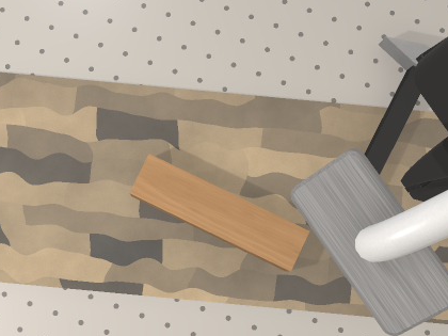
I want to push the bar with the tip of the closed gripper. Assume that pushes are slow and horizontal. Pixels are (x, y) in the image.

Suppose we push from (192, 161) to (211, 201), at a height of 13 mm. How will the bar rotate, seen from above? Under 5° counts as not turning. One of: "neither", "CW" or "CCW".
CCW
